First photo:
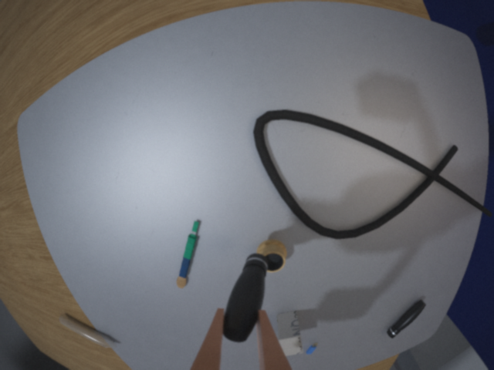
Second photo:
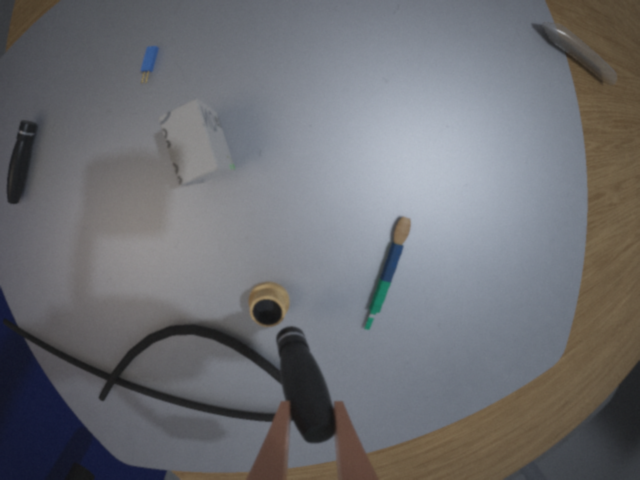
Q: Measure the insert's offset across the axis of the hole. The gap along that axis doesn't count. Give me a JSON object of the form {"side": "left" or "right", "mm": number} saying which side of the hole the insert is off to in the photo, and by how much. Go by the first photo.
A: {"side": "left", "mm": 9.7}

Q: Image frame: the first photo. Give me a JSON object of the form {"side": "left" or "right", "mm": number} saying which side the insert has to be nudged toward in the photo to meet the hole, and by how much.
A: {"side": "right", "mm": 9.7}

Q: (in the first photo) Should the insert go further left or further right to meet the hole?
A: right

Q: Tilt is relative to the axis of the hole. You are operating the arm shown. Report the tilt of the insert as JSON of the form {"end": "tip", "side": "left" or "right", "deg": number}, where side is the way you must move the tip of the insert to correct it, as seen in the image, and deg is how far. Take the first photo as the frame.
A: {"end": "tip", "side": "left", "deg": 9}

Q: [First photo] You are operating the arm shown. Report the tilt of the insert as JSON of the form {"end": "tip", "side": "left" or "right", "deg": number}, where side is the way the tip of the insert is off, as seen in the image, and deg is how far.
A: {"end": "tip", "side": "right", "deg": 9}

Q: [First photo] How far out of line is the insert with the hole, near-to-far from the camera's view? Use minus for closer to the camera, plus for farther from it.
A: -9.2 mm

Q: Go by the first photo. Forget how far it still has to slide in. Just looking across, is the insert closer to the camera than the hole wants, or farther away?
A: closer
